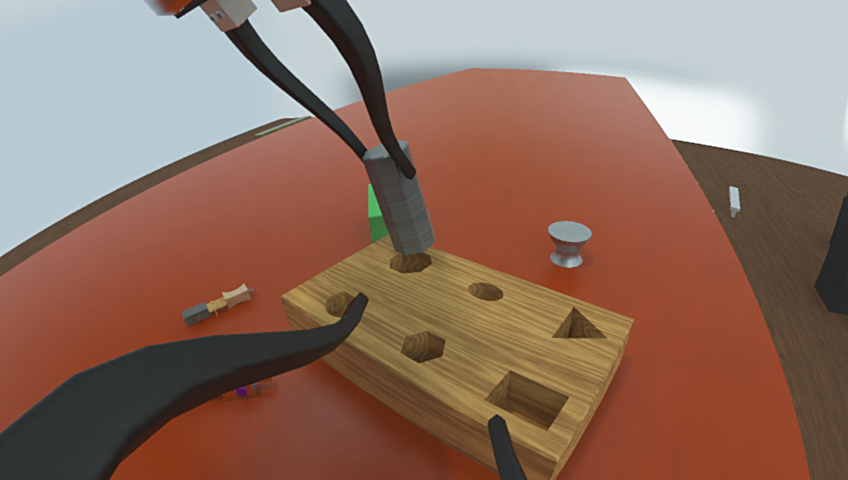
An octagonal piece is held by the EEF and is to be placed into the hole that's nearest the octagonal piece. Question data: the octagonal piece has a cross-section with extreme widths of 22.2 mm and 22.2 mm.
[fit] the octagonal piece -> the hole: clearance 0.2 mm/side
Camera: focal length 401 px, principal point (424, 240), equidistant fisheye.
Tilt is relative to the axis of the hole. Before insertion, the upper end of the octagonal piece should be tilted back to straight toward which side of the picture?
Right

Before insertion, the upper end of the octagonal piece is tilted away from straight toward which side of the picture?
Left

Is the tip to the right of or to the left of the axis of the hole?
Right

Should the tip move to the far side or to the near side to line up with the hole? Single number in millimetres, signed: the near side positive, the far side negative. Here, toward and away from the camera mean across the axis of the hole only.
3.5

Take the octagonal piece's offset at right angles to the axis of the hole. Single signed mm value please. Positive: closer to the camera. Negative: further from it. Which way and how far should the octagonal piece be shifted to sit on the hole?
3.5
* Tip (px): (415, 243)
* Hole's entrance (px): (410, 261)
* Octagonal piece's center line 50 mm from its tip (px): (388, 158)
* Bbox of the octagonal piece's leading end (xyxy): [396, 232, 434, 255]
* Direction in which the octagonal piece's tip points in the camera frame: [0.26, 0.82, 0.50]
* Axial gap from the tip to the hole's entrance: 9.0 mm
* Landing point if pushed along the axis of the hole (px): (416, 257)
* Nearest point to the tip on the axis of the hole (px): (409, 247)
